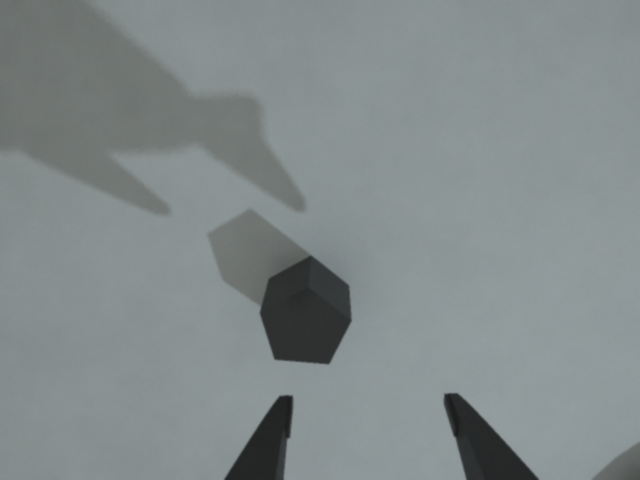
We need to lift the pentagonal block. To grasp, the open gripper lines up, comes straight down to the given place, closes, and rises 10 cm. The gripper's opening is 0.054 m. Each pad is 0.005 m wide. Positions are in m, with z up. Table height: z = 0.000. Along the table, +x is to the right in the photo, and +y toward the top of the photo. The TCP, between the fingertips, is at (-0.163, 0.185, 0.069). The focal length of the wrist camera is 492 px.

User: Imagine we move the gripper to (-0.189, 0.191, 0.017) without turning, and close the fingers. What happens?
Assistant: It's held firmly, and lifts cleanly.

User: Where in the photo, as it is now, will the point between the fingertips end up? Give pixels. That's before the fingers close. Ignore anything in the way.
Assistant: (303, 311)

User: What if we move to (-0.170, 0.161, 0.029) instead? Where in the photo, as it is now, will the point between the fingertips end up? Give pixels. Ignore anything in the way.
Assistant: (345, 381)

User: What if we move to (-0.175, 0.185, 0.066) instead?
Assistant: (335, 393)

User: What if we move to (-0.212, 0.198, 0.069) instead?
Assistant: (229, 368)

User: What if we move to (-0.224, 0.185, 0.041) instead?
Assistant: (217, 351)

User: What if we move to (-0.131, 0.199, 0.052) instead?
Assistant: (451, 341)

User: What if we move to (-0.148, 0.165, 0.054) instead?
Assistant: (401, 415)

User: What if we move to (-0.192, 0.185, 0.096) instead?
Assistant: (281, 455)
